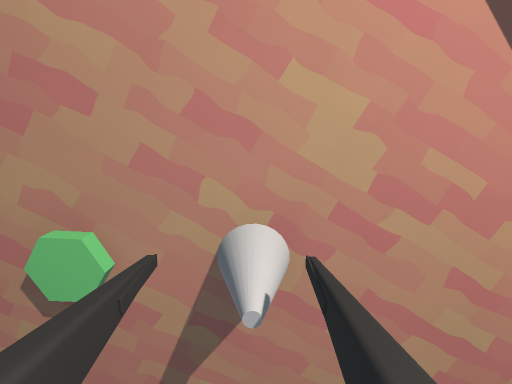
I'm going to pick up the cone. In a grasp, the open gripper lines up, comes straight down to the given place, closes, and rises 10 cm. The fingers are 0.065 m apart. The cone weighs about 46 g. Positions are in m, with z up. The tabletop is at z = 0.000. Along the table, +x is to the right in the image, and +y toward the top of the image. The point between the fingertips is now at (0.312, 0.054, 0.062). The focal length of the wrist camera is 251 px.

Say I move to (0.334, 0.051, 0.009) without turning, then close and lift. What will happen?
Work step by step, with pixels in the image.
Open fingertips: (222, 222) and (323, 223)
Their height above the table: 0.009 m
Way in: clear.
Between the pads: nothing. They close 0.004 m to the side of it.
Answer: The fingers miss it, and close on air.

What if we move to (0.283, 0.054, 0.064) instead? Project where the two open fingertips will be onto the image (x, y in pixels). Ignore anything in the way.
(88, 261) and (239, 263)

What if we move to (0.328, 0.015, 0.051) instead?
(203, 318) and (328, 319)
